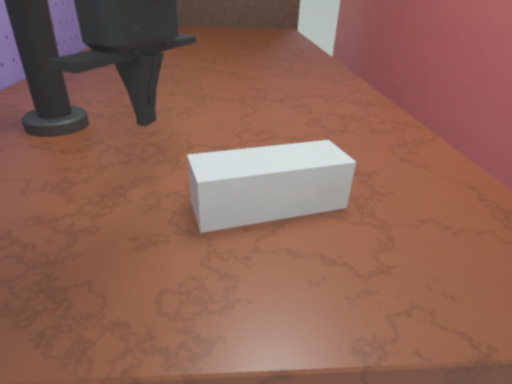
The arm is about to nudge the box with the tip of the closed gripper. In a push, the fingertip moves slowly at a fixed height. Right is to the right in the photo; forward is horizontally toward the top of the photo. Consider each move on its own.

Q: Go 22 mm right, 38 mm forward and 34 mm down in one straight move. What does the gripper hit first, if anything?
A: Nothing

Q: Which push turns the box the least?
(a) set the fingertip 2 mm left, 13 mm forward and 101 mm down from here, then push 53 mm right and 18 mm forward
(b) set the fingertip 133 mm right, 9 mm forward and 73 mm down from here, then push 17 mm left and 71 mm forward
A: (a)

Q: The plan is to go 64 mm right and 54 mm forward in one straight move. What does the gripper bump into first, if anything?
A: Nothing

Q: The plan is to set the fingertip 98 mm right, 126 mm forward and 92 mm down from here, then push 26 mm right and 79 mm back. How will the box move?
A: It slides, and turns clockwise by about 30° (seen from above).

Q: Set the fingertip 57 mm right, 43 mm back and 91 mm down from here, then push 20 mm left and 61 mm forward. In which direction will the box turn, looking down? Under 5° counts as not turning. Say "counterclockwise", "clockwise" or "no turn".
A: clockwise

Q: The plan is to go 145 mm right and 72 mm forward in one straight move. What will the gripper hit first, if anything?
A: Nothing

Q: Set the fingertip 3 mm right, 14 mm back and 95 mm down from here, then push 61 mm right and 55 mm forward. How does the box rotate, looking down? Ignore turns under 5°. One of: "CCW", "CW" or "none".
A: CW

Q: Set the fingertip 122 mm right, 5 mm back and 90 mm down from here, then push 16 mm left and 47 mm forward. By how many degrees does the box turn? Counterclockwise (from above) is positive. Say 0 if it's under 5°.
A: 0

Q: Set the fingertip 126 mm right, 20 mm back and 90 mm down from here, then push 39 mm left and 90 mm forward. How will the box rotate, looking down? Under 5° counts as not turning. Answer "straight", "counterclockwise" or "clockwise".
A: clockwise

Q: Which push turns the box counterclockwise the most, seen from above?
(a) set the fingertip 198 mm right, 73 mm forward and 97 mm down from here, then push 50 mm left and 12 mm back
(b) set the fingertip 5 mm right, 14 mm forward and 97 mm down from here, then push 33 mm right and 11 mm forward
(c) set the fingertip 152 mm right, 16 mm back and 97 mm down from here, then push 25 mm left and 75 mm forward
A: (c)

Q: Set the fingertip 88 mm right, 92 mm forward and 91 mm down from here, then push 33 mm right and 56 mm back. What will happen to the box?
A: It slides, and turns clockwise by about 30° (seen from above).

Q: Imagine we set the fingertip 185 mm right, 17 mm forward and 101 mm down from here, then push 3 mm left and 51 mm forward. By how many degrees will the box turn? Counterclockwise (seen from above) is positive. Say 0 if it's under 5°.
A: 21

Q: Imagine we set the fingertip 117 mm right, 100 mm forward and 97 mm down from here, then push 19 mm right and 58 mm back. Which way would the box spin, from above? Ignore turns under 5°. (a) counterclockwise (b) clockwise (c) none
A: b
